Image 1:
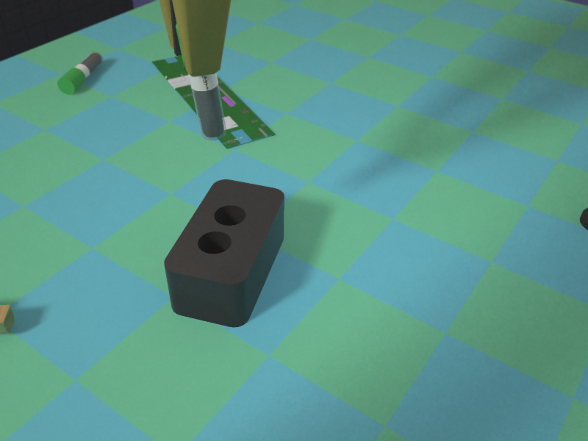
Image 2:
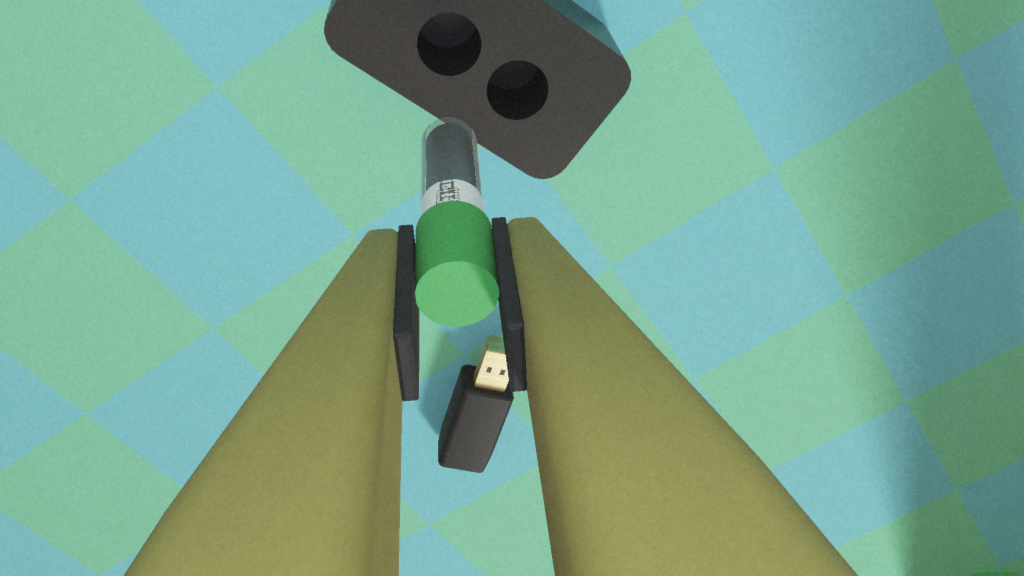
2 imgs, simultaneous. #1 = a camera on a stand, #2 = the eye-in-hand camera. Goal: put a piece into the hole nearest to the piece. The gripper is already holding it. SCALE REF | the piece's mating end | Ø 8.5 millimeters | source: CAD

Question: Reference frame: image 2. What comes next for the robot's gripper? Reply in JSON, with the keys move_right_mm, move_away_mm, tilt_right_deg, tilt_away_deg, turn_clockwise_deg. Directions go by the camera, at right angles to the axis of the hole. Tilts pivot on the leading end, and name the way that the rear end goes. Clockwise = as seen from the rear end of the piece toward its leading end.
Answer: {"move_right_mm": 1.2, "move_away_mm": -3.4, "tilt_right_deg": 0, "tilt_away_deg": -5, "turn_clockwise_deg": 0}
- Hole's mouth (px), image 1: (230, 215)
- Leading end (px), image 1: (214, 134)
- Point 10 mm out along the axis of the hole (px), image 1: (228, 194)
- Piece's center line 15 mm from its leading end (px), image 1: (206, 94)
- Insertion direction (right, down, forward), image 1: [-0.02, 0.76, 0.65]
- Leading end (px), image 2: (448, 139)
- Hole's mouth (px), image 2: (449, 44)
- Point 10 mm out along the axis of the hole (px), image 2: (450, 62)
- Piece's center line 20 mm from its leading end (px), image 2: (452, 210)
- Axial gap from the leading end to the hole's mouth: 35.9 mm
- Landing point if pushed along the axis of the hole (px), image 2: (443, 62)
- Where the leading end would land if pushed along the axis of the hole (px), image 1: (220, 215)

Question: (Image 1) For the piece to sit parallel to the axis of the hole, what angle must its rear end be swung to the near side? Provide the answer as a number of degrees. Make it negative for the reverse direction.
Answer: -1
